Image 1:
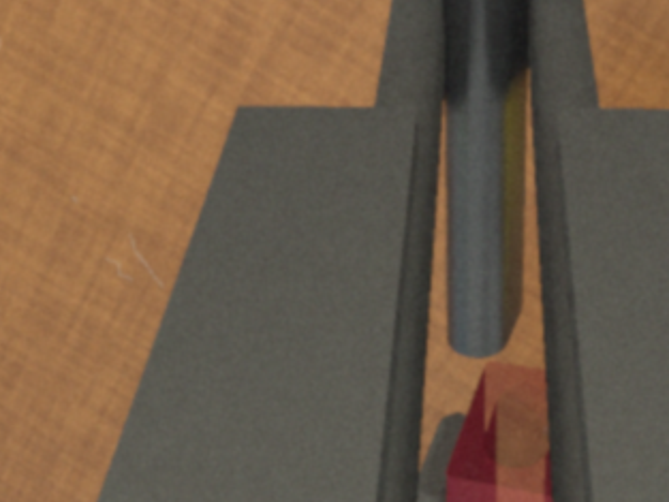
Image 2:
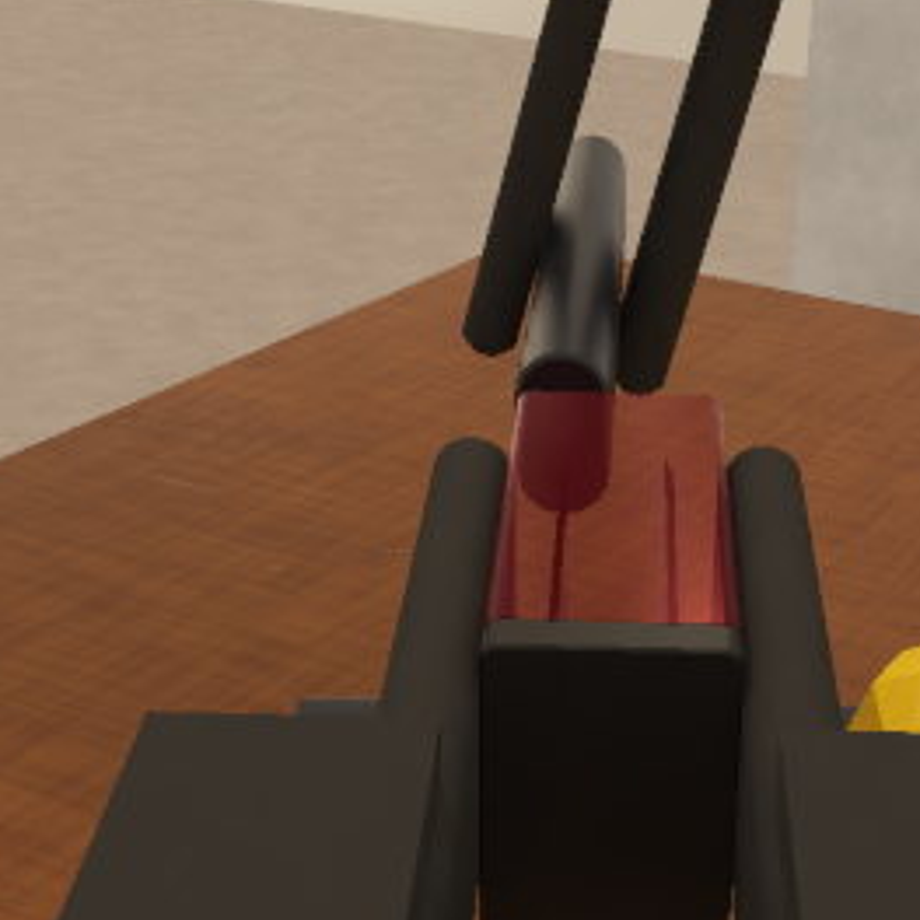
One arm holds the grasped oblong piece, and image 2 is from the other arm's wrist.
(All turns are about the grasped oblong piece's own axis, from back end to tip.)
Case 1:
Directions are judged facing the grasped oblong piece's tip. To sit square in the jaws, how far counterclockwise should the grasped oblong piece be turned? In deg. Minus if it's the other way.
-16.2

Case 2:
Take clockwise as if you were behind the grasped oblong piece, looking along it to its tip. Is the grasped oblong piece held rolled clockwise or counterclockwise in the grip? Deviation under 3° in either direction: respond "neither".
clockwise

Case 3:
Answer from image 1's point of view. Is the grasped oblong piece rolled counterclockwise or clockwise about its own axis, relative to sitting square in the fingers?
clockwise

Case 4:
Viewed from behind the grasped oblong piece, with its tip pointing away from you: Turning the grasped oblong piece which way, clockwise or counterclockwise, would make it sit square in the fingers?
counterclockwise
